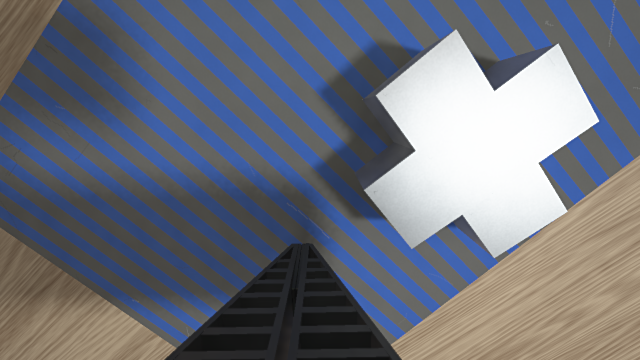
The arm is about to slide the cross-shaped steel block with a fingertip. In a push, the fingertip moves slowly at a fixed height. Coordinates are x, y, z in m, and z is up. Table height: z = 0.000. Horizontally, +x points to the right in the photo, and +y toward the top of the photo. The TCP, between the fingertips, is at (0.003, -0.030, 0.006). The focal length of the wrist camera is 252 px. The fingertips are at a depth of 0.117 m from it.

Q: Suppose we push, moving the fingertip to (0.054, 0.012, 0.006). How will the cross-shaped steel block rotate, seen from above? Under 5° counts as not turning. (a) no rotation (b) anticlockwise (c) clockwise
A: a

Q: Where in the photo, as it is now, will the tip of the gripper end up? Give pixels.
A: (421, 166)

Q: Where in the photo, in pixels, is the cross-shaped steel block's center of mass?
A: (456, 151)

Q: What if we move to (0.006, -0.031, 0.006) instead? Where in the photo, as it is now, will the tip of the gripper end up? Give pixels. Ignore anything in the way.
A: (309, 256)
